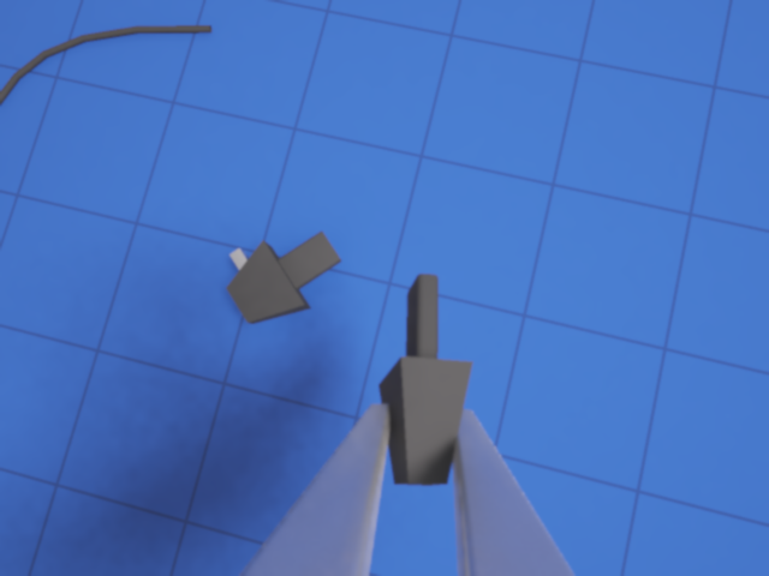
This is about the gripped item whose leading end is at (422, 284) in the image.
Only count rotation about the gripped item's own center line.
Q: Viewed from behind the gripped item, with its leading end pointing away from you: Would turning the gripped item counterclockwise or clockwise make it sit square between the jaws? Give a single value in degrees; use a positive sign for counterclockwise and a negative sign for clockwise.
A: 12
